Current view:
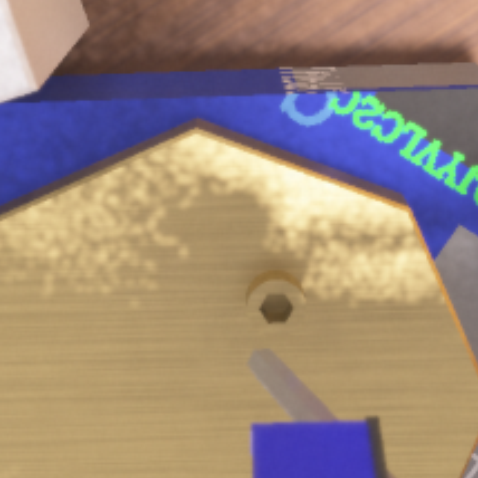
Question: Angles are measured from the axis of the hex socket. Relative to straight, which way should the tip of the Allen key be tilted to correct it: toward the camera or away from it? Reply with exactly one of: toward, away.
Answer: toward
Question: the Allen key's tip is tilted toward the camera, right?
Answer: no
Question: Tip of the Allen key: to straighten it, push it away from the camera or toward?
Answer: Toward
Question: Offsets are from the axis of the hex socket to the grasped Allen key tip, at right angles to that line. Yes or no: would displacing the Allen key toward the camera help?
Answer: Yes
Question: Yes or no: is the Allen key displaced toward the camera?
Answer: No
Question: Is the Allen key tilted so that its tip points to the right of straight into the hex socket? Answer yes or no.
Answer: no
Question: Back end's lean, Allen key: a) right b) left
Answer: a
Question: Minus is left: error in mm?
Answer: -2.1 mm
